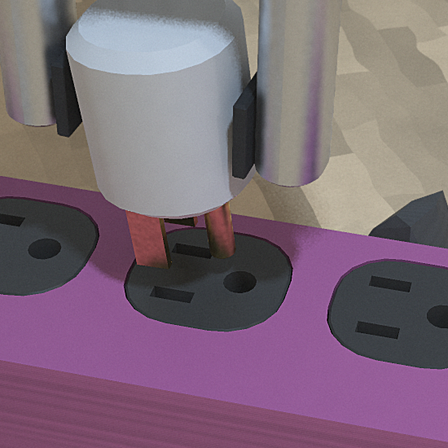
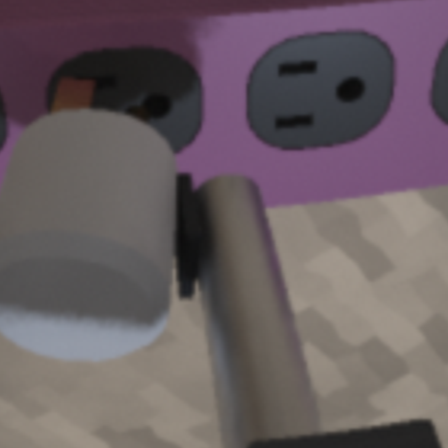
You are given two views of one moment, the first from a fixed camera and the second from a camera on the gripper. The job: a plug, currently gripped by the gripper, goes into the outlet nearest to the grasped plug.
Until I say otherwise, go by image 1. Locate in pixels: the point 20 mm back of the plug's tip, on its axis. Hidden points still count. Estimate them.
(178, 160)
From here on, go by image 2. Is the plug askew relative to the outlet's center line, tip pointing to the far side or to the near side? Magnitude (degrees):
Near side, 1°
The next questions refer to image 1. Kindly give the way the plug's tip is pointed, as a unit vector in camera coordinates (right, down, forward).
[0.05, 0.78, 0.63]
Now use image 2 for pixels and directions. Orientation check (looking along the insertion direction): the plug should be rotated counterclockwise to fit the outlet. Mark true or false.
True
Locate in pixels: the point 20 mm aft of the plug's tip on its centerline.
(93, 181)
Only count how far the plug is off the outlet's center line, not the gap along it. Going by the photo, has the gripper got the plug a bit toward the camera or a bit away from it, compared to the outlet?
A bit toward the camera, 2.3 mm.
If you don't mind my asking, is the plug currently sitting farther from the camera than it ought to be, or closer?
closer
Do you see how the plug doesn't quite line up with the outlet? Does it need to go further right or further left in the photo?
It needs to go further right.
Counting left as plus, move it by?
-3.7 mm
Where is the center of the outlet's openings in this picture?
(125, 108)
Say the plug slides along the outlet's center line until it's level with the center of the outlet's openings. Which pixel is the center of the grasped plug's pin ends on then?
(105, 98)
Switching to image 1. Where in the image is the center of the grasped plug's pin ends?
(193, 248)
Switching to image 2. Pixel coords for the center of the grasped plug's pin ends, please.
(105, 111)
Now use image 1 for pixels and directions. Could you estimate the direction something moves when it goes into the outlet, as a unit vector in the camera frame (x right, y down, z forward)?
[-0.05, 0.77, 0.63]
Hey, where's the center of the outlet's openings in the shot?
(209, 276)
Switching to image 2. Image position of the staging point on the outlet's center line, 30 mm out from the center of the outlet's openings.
(127, 214)
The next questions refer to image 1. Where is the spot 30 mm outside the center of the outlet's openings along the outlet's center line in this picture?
(203, 144)
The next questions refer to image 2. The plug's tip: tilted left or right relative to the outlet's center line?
Right
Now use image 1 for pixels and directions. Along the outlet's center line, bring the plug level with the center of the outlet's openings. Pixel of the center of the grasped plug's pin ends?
(194, 264)
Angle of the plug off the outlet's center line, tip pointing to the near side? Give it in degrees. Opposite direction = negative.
+1
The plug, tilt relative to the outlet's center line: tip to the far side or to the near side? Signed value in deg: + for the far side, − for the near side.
-1
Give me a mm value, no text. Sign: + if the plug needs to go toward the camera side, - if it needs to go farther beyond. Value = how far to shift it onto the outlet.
3.6
